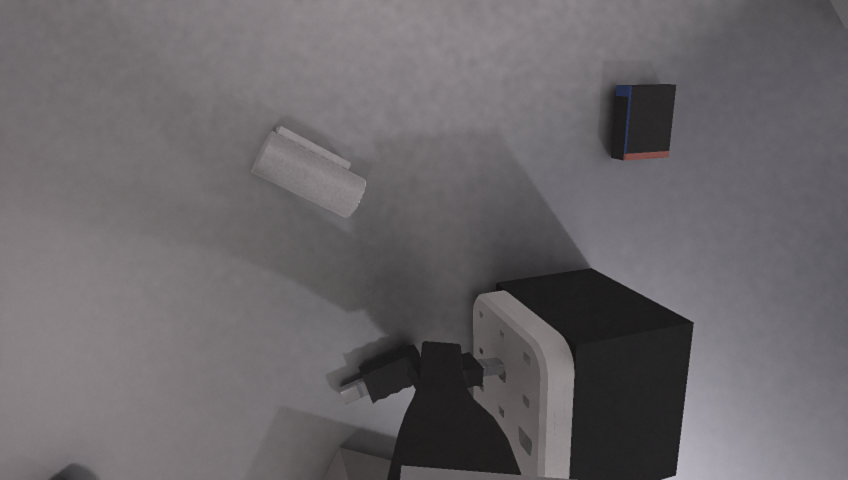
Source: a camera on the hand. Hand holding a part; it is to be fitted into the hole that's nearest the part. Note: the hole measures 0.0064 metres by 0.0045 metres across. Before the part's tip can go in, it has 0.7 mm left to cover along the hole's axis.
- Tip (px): (500, 366)
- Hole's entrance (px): (501, 374)
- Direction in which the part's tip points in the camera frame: [0.95, -0.02, 0.30]
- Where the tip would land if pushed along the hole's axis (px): (502, 365)
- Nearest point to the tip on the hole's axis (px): (499, 374)

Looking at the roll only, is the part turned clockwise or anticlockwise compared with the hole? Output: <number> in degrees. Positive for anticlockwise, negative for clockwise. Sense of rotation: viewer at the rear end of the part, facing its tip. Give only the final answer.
2

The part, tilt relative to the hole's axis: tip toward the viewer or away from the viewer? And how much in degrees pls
3° away

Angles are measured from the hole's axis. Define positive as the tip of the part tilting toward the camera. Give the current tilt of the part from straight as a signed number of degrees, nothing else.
-3

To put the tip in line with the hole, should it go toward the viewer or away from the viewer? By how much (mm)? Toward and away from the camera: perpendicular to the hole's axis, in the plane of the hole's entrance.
2.3 mm away

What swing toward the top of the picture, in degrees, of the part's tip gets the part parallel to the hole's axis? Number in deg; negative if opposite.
5
